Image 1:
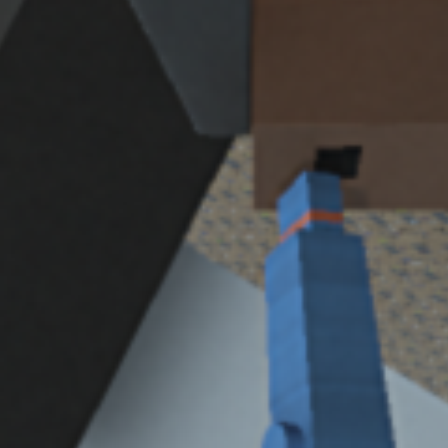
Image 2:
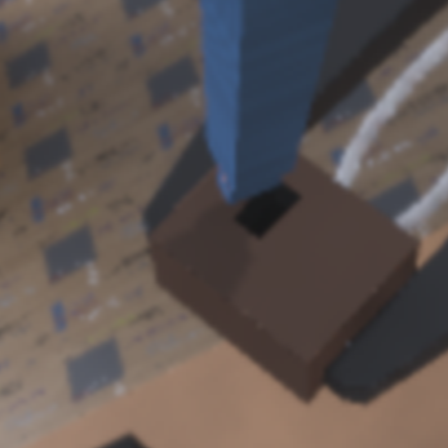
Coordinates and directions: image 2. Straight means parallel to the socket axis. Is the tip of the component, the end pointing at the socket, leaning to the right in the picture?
No

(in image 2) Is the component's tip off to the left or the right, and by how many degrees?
The left, 4°

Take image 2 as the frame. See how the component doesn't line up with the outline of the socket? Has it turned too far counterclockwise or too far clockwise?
clockwise

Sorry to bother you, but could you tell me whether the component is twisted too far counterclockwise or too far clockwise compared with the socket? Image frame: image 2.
Clockwise

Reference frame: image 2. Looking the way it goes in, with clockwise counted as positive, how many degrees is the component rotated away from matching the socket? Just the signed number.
+23

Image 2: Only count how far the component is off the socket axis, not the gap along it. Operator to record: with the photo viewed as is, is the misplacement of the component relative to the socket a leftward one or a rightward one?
Leftward

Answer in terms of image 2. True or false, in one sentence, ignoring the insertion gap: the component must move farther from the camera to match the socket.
False, it must not move farther from the camera.

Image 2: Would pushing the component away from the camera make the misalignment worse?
Yes

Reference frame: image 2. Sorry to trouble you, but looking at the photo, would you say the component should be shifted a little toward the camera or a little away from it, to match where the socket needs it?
toward
